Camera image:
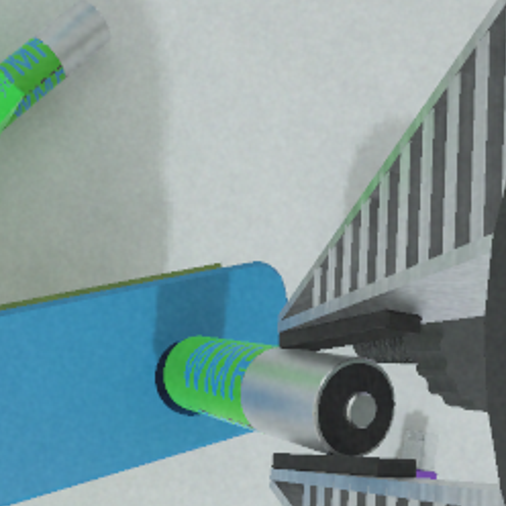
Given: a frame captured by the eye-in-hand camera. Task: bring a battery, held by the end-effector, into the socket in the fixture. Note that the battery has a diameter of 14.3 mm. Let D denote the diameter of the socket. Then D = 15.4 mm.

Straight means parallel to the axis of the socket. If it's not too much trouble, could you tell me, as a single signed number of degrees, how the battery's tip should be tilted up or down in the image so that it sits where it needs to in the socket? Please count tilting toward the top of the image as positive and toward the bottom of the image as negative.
-3°
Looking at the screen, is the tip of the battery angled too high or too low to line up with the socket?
Too high
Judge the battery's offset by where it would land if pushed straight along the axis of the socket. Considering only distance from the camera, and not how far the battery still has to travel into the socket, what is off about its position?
It is too close to the camera
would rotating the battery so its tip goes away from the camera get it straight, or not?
yes
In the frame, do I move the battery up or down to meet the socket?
down
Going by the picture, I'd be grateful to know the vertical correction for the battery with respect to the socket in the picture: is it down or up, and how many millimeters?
Down, 0.9 mm
